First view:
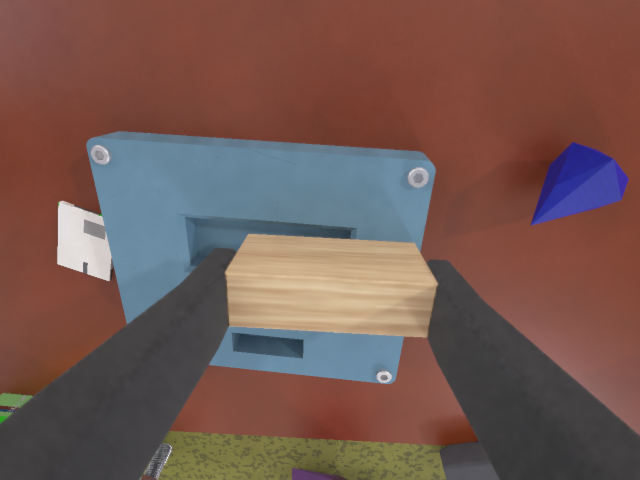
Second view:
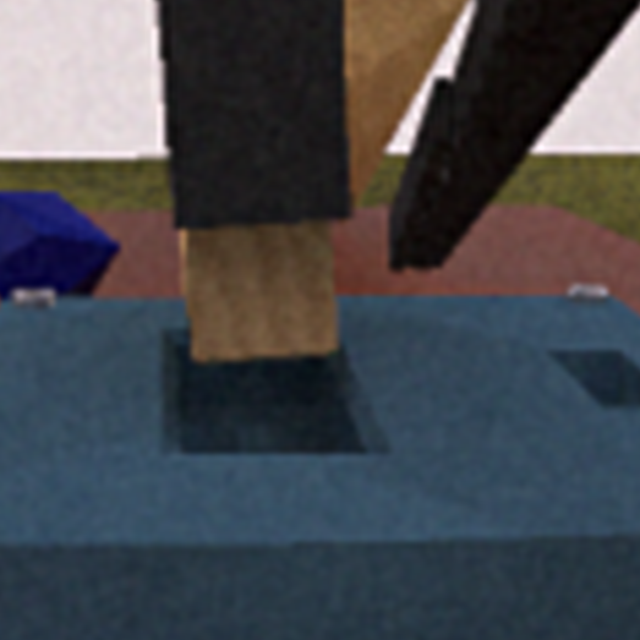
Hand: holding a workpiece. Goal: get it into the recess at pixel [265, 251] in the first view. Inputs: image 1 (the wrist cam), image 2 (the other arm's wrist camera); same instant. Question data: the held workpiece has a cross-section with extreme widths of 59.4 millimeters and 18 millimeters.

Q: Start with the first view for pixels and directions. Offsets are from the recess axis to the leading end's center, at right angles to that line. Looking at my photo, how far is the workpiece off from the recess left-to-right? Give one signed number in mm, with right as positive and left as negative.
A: +23.7 mm
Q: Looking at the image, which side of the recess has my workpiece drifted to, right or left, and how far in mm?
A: Right, 23.7 mm
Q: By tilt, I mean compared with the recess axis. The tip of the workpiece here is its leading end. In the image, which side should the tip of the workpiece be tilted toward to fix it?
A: Right
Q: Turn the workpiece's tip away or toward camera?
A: toward
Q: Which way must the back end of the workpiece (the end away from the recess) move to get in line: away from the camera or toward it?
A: Away from the camera
